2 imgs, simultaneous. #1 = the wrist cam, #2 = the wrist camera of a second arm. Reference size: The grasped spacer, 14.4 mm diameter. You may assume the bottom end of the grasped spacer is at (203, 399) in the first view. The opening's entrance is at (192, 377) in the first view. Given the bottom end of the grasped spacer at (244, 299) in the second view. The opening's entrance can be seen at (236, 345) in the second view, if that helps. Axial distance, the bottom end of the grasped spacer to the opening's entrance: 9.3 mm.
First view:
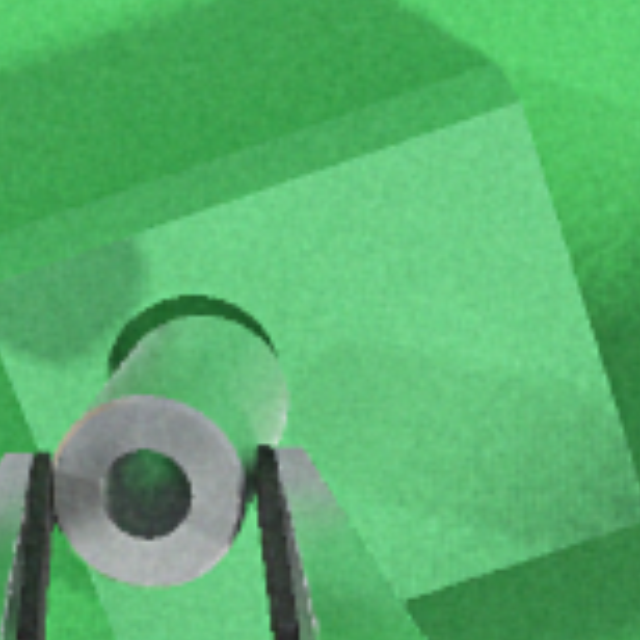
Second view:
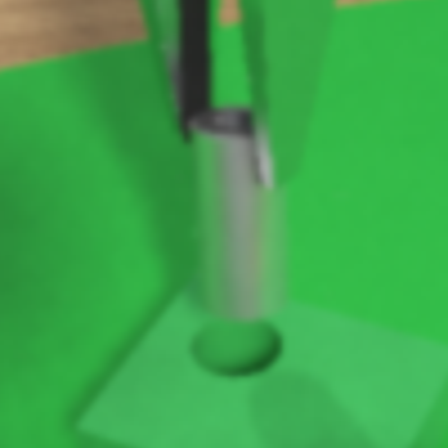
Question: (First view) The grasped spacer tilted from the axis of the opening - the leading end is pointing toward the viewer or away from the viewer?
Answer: away
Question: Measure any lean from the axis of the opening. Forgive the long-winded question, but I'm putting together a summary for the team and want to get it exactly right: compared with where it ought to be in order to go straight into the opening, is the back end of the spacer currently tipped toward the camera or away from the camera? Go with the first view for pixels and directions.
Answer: Toward
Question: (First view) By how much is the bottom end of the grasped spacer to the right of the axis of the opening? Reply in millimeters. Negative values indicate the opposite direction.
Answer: 0.7
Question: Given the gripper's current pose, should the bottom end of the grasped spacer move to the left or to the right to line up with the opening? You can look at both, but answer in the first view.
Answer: left
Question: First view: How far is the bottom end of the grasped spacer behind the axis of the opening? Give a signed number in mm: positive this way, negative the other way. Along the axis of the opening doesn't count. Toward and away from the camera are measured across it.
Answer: -1.5
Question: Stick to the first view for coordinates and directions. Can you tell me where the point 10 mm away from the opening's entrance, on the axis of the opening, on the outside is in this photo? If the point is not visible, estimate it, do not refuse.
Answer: (195, 420)
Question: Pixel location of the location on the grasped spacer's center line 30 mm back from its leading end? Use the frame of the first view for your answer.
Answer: (147, 493)
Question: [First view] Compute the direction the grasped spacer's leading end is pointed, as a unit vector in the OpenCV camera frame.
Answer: [0.11, -0.21, 0.97]
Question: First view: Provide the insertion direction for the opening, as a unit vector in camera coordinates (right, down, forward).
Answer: [-0.05, -0.35, 0.94]
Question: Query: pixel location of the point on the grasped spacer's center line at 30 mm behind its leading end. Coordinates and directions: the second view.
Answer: (238, 121)
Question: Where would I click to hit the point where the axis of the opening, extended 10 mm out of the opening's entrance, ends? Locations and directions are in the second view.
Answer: (234, 298)
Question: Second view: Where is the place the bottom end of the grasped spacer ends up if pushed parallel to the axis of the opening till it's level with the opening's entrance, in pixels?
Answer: (246, 342)
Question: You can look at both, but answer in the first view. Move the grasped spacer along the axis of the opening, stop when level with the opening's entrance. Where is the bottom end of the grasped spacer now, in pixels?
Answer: (200, 361)
